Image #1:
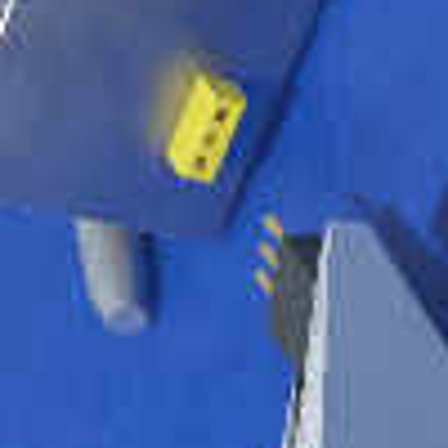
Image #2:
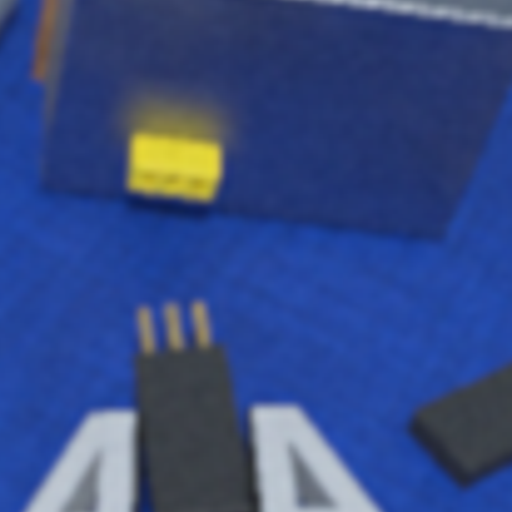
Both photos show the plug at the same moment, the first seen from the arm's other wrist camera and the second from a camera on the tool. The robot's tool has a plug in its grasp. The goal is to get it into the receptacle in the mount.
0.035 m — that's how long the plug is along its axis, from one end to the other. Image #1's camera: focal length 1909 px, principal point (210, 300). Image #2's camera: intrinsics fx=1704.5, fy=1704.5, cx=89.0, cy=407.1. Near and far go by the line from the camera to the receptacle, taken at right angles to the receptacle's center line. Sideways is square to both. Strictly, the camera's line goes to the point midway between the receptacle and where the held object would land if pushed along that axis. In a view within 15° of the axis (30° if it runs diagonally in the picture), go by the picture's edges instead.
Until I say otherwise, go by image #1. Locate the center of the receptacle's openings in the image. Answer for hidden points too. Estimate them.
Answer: (214, 140)

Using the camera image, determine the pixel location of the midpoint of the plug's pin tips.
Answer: (265, 247)

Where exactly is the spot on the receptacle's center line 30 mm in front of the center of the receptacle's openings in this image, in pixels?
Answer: (291, 264)

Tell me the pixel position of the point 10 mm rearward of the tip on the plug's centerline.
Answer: (295, 285)

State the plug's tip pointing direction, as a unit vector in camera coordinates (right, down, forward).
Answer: [-0.30, -0.44, 0.84]

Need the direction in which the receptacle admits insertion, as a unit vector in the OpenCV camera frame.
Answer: [-0.29, -0.54, 0.79]

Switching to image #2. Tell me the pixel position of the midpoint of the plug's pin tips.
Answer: (170, 308)

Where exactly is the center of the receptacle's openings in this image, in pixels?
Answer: (173, 182)

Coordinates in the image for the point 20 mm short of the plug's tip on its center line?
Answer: (190, 428)

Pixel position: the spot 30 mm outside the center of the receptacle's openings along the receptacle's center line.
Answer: (177, 344)

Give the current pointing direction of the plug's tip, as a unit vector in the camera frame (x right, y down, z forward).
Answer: [-0.09, -0.75, 0.65]

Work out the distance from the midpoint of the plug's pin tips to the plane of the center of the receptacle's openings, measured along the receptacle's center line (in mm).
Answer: 25.0

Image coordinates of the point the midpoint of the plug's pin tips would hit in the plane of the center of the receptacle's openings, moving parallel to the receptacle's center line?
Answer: (168, 175)

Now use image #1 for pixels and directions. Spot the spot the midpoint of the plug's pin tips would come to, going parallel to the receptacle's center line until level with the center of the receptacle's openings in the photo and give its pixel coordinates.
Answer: (203, 145)

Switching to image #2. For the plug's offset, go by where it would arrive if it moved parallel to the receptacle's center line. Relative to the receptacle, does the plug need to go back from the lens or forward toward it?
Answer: Back from the lens, 1.3 mm.

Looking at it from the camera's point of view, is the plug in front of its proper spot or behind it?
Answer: front

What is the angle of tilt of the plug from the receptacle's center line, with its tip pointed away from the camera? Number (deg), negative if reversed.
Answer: 0.3

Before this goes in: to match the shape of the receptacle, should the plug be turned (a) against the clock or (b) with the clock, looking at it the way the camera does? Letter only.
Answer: b

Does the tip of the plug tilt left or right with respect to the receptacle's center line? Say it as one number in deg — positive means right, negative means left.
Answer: -6.0

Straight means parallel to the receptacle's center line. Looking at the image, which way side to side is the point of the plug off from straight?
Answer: Left
